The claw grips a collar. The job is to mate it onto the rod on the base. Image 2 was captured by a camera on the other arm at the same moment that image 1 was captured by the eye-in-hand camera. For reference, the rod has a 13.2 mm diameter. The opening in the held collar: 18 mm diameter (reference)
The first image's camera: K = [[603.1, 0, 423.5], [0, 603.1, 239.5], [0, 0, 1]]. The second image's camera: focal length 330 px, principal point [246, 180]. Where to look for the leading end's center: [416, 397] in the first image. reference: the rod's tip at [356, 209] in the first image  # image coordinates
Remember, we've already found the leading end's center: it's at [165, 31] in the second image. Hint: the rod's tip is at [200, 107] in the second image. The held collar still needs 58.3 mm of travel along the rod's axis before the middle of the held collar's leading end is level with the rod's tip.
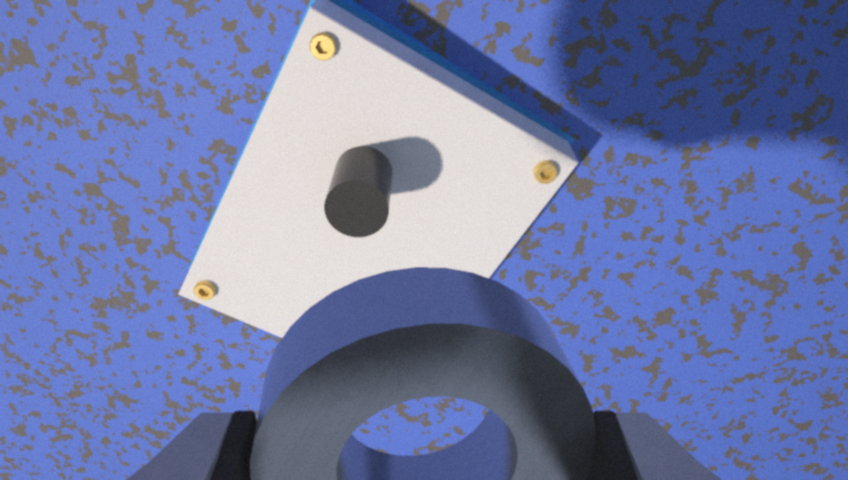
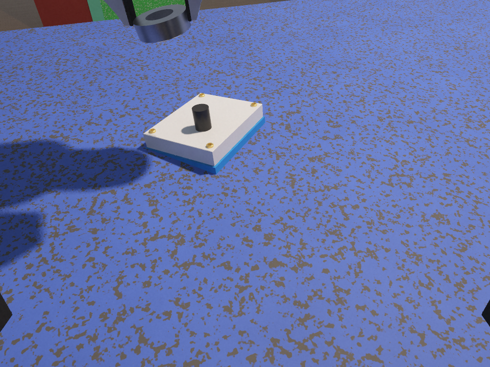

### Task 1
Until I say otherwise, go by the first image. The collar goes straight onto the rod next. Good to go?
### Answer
No. Tilt the collar's rear end 6° left and 6° to the far side, pivoting on its leading end. Move the collar 11.8 mm left and 8.9 mm to the far side. Then slide it straight on.
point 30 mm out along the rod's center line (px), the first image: [338, 298]
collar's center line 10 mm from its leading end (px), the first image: [427, 464]
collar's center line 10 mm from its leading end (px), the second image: [159, 15]
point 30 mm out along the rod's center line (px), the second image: [193, 69]
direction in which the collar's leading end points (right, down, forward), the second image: [0.19, 0.70, 0.69]
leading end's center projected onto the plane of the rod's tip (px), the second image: [182, 113]
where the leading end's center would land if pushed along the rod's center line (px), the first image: [419, 177]
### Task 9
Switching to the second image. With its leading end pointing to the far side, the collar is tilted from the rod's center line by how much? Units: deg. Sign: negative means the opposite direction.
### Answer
4
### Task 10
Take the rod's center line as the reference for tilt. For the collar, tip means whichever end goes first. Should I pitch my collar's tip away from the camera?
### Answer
No.
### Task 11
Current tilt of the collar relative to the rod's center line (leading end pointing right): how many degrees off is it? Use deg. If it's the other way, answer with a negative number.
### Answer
8
